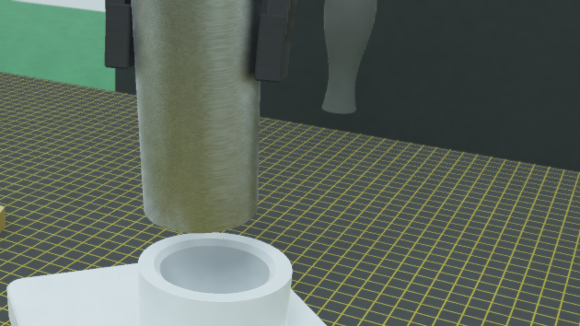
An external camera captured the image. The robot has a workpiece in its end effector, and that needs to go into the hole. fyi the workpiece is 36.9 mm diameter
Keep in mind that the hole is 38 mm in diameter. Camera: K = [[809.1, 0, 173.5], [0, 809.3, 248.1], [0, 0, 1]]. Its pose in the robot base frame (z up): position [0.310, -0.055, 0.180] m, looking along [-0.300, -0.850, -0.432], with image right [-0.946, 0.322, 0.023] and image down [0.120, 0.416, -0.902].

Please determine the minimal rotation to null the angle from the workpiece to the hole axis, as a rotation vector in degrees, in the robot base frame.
[3, -5, 0]
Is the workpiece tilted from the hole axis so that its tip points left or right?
right
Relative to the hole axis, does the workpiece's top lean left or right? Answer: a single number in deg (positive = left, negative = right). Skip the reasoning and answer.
+3
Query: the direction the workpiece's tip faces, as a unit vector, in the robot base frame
[-0.08, -0.05, -1.00]
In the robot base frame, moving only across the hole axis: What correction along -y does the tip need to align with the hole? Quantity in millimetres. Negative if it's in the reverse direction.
+4
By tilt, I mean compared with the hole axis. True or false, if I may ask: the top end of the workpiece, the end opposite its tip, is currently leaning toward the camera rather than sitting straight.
True
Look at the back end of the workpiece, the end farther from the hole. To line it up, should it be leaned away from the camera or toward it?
Away
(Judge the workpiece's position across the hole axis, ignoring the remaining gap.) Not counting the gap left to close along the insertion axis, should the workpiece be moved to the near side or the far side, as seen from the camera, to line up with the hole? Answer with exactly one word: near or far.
far
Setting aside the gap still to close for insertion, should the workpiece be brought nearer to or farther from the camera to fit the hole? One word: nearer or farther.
farther
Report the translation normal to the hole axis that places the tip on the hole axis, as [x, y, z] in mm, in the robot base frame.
[-7.6, -3.8, 0.0]
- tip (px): [200, 205]
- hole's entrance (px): [214, 264]
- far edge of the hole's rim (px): [215, 240]
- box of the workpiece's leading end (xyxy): [143, 181, 257, 233]
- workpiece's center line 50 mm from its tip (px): [197, 53]
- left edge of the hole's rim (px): [159, 261]
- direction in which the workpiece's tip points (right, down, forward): [0.04, 0.87, 0.50]
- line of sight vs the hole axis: 63 degrees
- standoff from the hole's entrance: 24 mm
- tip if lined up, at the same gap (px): [218, 199]
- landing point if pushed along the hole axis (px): [197, 271]
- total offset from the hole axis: 9 mm
